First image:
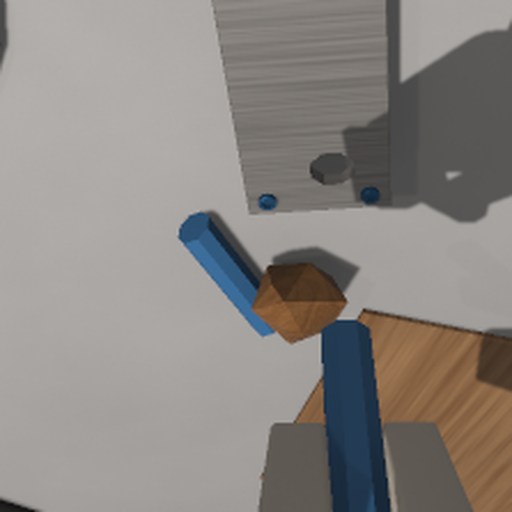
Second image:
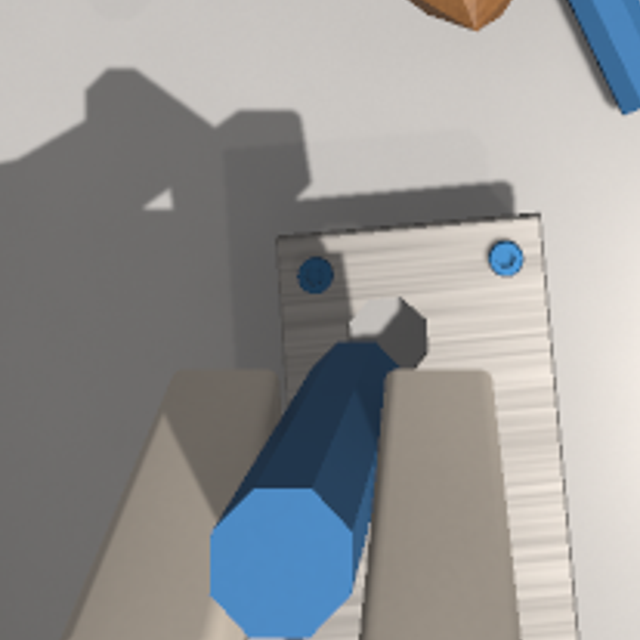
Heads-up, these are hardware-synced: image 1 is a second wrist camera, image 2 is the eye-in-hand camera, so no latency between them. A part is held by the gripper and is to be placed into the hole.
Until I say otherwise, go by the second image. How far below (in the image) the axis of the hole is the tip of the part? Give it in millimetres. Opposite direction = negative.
-3.0

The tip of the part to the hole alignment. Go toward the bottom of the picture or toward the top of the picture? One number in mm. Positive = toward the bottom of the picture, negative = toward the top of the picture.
3.0

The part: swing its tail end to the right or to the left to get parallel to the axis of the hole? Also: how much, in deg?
0 degrees
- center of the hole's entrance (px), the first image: (332, 169)
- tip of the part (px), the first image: (345, 334)
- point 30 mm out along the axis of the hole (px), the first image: (340, 276)
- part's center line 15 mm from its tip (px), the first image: (352, 417)
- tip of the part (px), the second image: (356, 387)
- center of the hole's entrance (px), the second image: (387, 339)
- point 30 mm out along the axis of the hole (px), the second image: (367, 391)
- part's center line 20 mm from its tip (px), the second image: (333, 439)
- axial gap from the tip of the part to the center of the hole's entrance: 40.8 mm
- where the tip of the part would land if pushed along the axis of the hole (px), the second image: (385, 317)
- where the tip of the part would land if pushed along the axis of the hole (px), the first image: (332, 177)

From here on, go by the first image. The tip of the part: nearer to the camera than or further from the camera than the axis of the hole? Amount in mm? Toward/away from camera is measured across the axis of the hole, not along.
3.0 mm further

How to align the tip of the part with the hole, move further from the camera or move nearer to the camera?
nearer
